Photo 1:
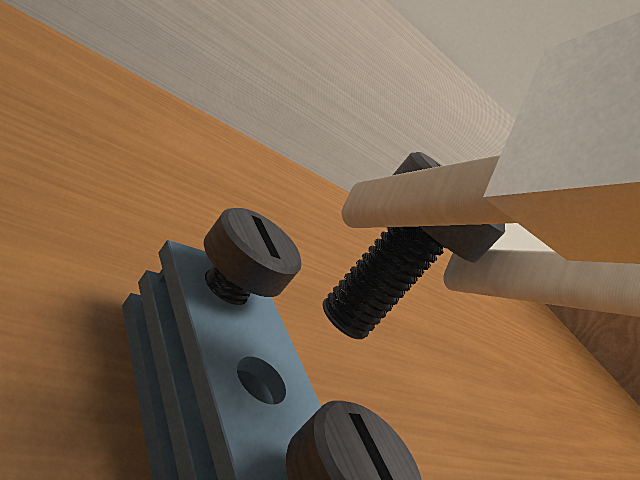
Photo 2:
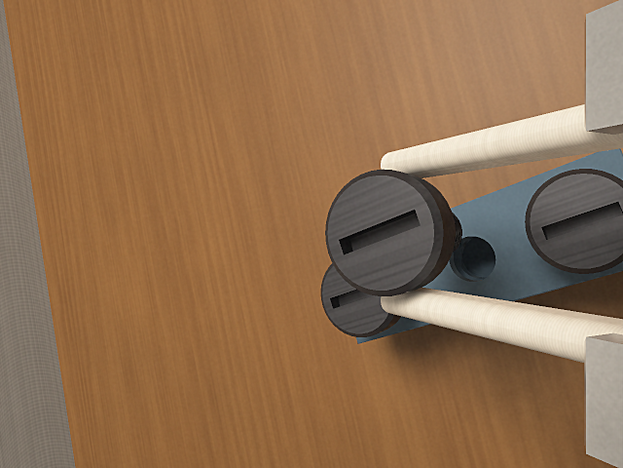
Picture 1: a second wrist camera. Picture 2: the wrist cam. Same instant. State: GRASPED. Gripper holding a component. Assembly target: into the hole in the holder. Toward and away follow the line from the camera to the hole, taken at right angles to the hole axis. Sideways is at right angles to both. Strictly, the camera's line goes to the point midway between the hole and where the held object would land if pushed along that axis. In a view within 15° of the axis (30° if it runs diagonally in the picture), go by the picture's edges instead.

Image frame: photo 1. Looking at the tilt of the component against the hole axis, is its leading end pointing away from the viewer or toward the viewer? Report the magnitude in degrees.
1° toward
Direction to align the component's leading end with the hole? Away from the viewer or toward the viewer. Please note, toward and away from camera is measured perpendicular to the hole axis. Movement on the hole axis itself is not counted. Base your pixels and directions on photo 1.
toward
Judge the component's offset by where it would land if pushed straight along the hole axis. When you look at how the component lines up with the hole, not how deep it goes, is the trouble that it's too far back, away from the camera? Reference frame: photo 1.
Yes
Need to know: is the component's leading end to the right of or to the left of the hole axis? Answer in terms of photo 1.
right
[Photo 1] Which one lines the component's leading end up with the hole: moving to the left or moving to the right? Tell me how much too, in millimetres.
5.8 mm left
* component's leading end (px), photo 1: [343, 319]
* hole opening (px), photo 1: [261, 379]
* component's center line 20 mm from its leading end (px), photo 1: [389, 267]
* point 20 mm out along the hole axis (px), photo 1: [303, 331]
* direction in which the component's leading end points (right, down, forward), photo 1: [-0.60, 0.74, 0.31]
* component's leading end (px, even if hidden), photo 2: [438, 232]
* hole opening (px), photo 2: [471, 259]
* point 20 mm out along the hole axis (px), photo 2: [458, 262]
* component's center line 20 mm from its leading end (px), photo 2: [417, 232]
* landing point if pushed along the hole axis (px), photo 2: [458, 232]
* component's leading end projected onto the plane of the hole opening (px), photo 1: [288, 380]
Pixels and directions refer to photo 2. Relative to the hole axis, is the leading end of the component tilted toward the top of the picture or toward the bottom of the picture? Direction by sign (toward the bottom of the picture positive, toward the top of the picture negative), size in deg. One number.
0
